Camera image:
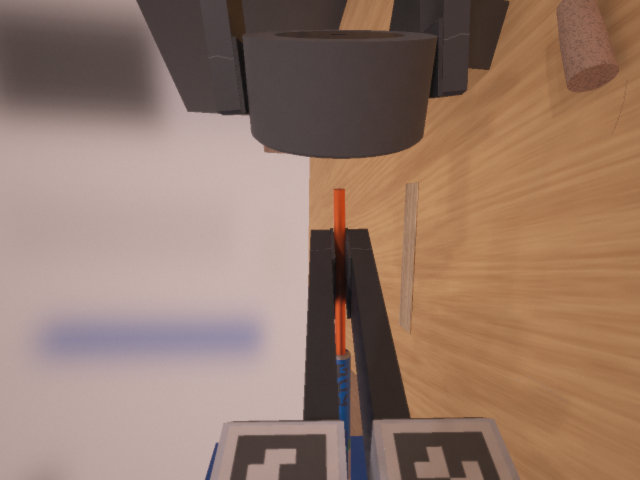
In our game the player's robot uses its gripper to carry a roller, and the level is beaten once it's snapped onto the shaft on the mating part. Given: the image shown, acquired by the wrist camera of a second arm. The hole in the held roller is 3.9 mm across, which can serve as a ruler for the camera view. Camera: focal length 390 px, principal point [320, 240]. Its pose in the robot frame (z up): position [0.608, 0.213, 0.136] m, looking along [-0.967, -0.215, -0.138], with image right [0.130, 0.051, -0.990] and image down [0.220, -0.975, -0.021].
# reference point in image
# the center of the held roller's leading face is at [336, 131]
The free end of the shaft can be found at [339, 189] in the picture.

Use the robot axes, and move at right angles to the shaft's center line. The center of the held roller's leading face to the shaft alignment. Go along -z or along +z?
-z
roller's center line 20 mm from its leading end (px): [339, 41]
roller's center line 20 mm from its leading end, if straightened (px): [336, 42]
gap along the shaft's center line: 15 mm
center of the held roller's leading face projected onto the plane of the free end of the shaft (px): [337, 190]
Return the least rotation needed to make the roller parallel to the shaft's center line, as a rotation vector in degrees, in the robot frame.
[0, -1, 13]
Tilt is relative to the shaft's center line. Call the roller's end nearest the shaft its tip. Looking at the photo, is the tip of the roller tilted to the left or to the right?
To the left.
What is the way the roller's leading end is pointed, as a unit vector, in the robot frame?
[-0.31, -0.95, -0.09]
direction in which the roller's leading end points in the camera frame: [0.00, 0.86, 0.51]
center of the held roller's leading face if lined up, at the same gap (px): [338, 131]
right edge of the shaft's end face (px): [345, 189]
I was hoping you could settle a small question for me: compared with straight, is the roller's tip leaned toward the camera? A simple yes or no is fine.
No
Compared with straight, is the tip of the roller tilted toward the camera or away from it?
The tip is tilted 13° away from the camera.
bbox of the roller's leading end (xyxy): [251, 112, 422, 159]
